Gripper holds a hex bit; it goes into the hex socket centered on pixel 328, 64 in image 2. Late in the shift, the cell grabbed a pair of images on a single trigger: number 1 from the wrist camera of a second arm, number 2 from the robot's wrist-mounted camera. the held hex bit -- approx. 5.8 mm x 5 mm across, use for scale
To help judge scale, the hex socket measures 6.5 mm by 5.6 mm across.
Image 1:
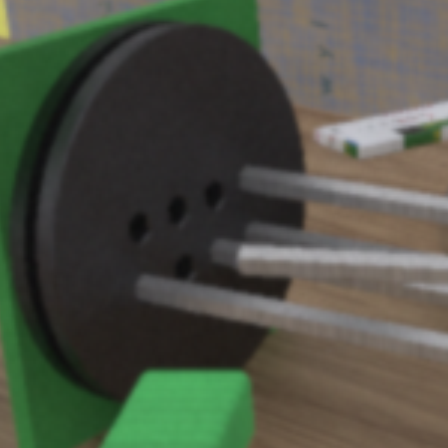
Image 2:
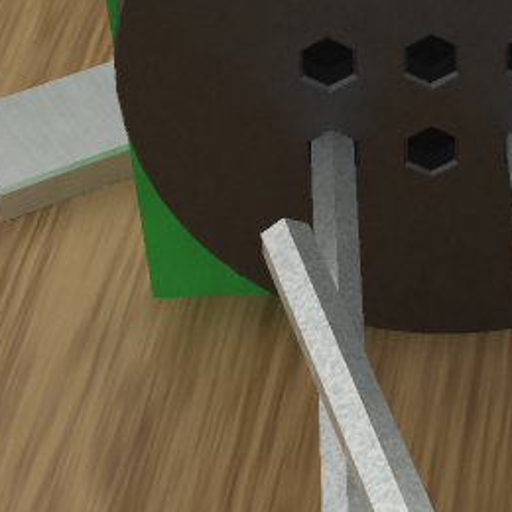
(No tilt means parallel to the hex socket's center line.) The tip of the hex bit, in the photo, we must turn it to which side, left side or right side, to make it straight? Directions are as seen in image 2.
right

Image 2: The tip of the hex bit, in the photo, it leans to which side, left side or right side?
left

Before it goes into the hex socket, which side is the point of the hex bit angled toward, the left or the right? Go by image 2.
It's angled toward the left.

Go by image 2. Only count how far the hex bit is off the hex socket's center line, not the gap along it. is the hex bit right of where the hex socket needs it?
no

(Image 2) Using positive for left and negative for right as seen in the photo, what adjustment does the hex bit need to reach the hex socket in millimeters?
-5.1 mm
